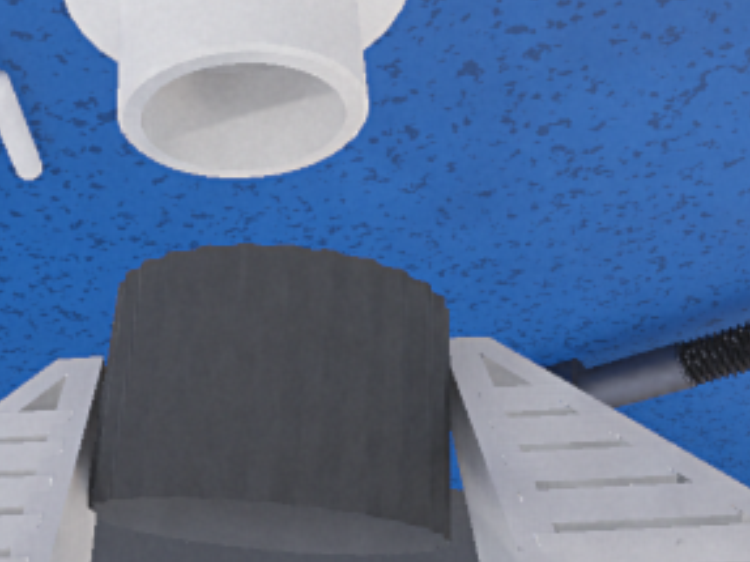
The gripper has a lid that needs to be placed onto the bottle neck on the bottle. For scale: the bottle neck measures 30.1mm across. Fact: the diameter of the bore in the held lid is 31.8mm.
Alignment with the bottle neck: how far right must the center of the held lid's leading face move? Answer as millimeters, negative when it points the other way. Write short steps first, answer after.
Leading end at [281, 310], bottle neck at [243, 121]
Gap along the axis ≈ 23.9 mm
Pushed straight on, it lands at [270, 124]
Its miss has a component of 27.0 px right
Scale that way ≈ 8.27 px/mm
Offset = 27.0 / 8.27 = 3.3 mm
Final answer: -3.3
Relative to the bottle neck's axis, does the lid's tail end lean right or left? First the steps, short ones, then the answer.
Leading end at [281, 310]
20 mm back along its center line: [268, 494]
If it were straight, that would be at [292, 495]
The difference has a component of 24.8 px left
At about 9.81 px/mm, that's 24.8 / 9.81 = 2.5 mm
Its tail end leans asin(2.5 / 20) = 7° that way, so its leading end points right
Final answer: left
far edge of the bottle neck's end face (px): [247, 177]
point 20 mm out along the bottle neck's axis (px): [250, 275]
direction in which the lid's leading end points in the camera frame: [0.09, -0.90, 0.42]
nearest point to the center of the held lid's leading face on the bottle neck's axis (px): [252, 308]
